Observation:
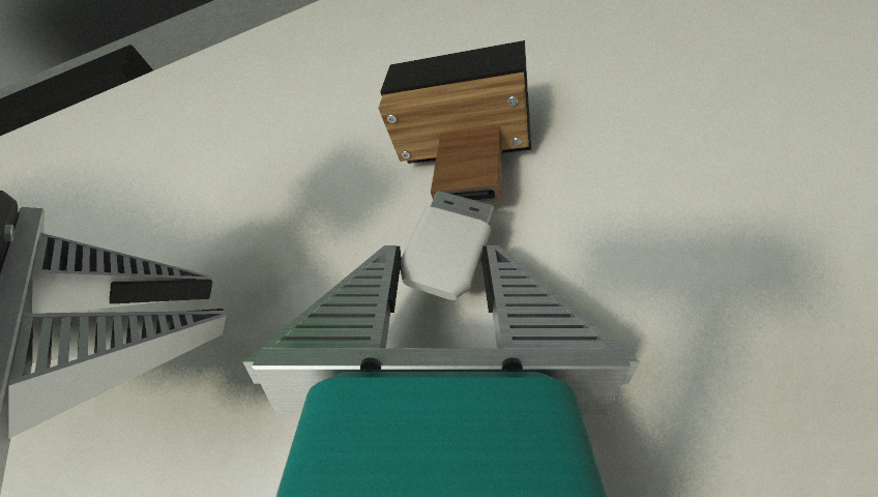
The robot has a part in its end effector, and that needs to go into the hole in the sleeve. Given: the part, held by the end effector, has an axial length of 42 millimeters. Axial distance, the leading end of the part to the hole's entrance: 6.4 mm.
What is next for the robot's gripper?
Tilt the part's tail end 13° right and 6° towards the camera, pivoting on its leading end. Roll it 13° counterclockwise, as seen from its tail end. Move the part 4 mm away from the camera. Then slide it straight in.
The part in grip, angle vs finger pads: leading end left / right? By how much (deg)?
right, 20°
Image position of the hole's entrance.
x=465, y=196
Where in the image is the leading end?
x=464, y=200
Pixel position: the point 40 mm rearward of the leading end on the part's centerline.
x=431, y=284
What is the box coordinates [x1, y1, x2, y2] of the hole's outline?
[437, 189, 494, 202]
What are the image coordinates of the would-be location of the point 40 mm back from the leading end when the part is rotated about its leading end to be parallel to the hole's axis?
x=456, y=283
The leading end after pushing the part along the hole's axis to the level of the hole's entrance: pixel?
x=465, y=189
